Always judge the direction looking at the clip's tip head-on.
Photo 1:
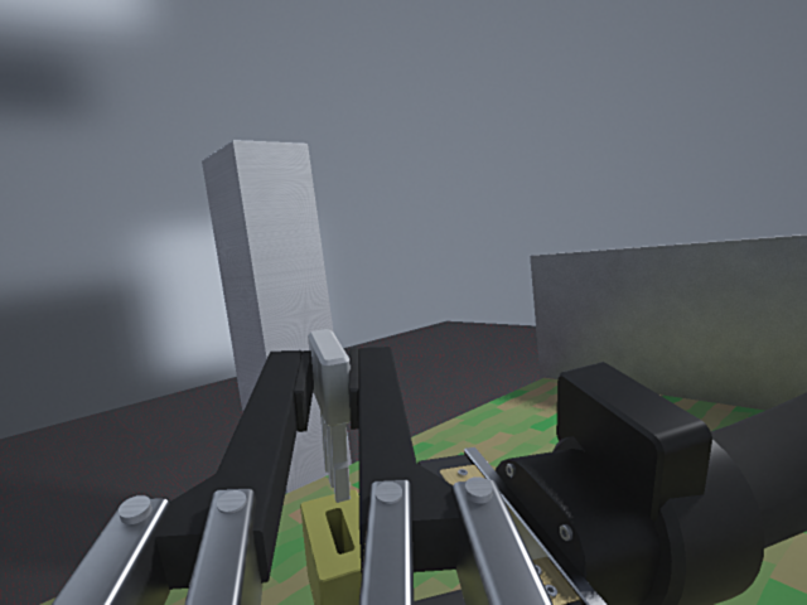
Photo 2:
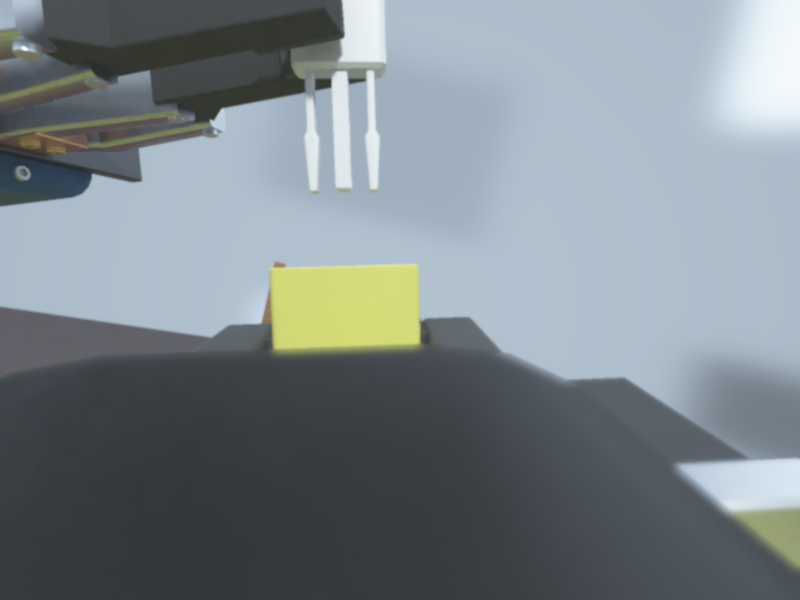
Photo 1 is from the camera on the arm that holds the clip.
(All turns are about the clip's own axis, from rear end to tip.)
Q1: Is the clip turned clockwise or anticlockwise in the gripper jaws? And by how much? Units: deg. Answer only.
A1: 16° clockwise
